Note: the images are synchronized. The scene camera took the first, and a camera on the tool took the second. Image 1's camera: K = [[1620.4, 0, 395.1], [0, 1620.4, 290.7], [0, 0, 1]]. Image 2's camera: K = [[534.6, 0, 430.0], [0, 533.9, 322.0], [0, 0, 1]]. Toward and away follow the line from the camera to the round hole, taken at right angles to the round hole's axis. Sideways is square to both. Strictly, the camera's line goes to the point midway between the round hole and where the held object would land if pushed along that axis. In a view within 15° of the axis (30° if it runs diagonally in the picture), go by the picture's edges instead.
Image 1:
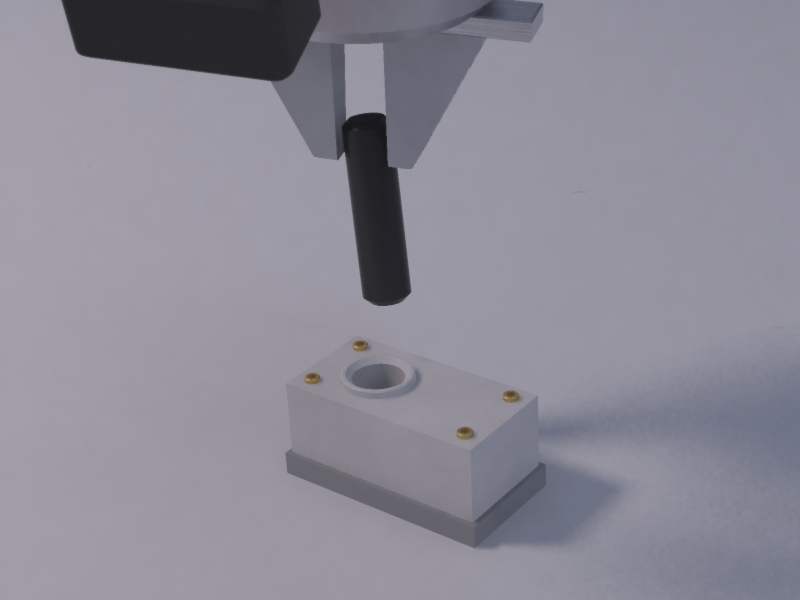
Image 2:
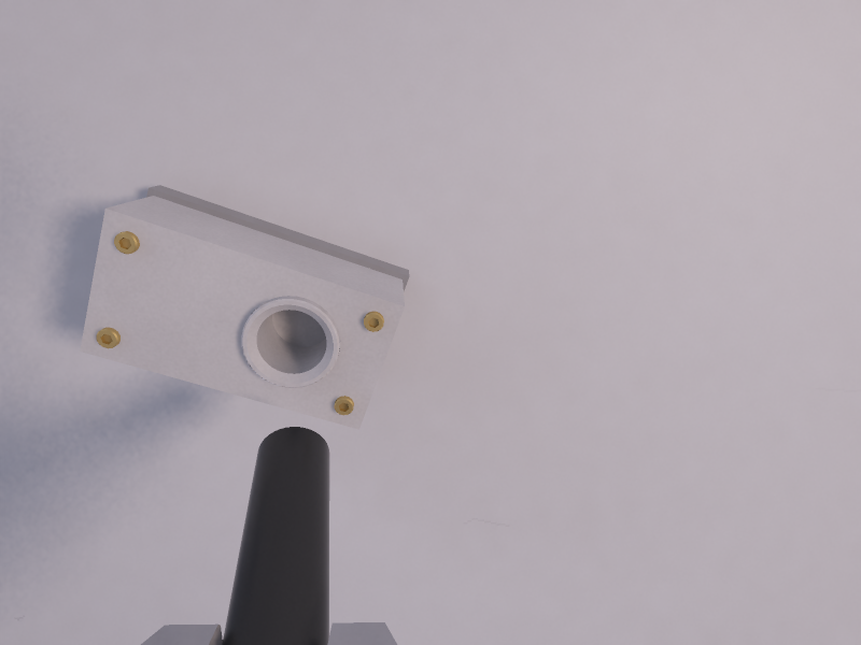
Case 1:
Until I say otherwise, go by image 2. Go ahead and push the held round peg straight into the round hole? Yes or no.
No. Swing the held round peg's tail end 8° left and 4° towards the camera, pivoting on its tip. Move the held round peg 8.5 mm left and 15.8 mm towards the camera. Then guide it straight in.
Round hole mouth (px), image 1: (378, 372)
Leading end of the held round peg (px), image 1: (387, 299)
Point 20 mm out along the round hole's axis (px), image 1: (374, 311)
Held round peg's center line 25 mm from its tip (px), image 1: (378, 218)
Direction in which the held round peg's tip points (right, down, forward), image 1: [0.11, 0.93, 0.34]
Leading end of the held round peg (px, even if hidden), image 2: (294, 449)
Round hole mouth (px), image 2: (290, 345)
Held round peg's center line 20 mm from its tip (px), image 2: (287, 521)
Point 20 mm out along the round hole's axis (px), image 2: (271, 384)
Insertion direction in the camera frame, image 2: [-0.07, -0.33, 0.94]
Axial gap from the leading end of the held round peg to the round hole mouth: 14.3 mm
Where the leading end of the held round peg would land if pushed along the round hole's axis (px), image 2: (304, 415)
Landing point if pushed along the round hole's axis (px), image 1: (390, 341)
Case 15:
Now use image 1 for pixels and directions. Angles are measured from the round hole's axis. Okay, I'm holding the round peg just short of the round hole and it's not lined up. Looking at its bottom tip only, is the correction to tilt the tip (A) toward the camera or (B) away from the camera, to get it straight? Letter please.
B
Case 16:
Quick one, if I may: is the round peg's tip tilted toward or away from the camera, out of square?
Toward
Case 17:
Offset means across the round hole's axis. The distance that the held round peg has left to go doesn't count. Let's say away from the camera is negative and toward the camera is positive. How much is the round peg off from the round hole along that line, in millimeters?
-17.4 mm
